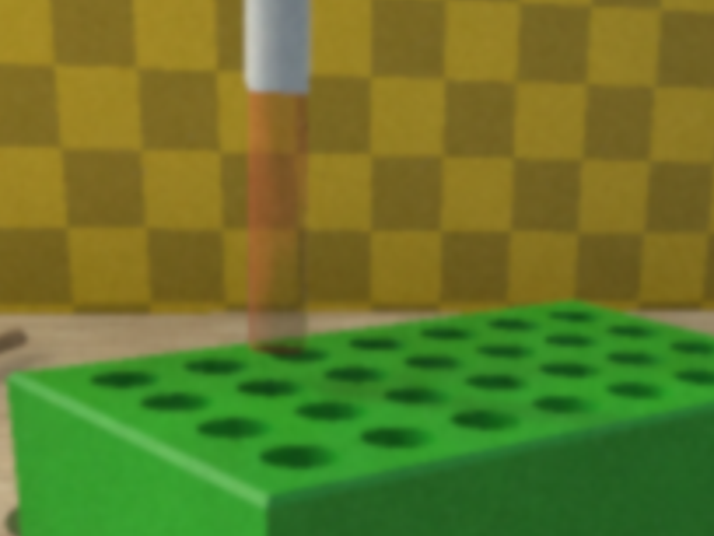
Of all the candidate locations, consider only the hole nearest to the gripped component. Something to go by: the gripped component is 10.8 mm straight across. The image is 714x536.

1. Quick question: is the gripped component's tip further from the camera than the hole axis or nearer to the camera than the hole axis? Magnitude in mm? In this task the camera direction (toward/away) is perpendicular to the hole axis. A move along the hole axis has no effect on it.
Hard to tell from this view: probably between 1.0 mm nearer and 10.0 mm further. A closer look or another angle would help.
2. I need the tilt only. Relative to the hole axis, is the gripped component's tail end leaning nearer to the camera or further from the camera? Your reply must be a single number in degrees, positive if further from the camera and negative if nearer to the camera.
3
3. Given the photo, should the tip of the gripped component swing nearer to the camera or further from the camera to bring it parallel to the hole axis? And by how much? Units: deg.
3° further
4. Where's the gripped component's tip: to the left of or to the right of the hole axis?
right
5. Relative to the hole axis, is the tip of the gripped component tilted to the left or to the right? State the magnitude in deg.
2° left
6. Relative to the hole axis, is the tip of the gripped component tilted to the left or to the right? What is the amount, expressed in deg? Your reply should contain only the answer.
2° left
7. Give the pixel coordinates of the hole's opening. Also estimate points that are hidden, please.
(271, 387)
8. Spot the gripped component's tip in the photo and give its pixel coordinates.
(277, 349)
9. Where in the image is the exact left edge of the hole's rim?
(235, 387)
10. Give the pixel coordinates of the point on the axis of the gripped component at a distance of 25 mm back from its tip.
(277, 215)
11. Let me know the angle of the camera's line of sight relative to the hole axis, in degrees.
76
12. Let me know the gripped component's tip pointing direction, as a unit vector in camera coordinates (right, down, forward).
[-0.06, 0.94, 0.33]
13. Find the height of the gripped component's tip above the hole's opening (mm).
6.7
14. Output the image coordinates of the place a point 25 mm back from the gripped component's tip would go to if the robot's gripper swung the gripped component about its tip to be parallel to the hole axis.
(274, 216)
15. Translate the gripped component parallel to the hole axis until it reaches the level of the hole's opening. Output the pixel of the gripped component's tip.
(277, 383)
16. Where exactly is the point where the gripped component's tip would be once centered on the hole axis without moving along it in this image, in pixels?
(270, 353)
